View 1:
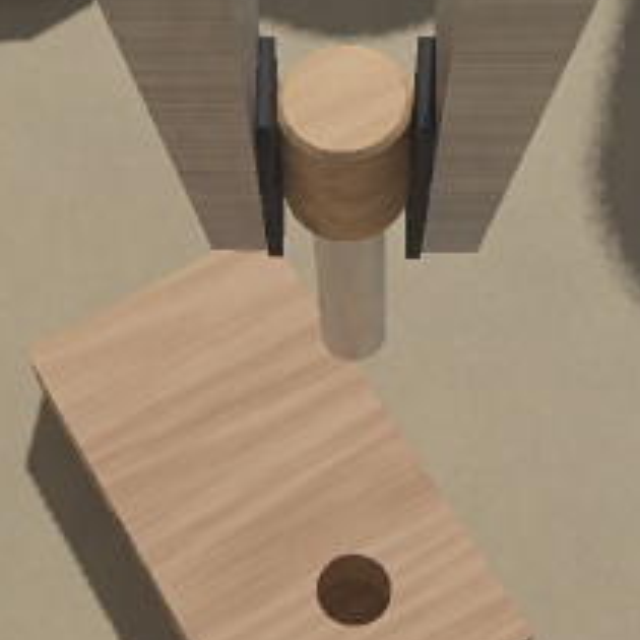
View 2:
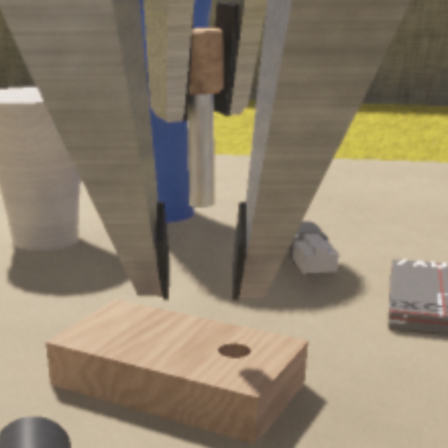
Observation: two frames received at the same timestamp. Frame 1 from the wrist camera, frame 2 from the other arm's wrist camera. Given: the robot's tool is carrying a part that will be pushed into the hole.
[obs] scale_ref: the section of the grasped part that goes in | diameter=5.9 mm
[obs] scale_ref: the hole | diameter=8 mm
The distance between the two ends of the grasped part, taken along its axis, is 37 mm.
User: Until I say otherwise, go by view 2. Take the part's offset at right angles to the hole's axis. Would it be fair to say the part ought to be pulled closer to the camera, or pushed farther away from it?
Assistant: pulled
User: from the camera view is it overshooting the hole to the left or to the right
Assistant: to the left
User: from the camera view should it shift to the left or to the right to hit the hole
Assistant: to the right
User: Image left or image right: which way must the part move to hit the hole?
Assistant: Image right
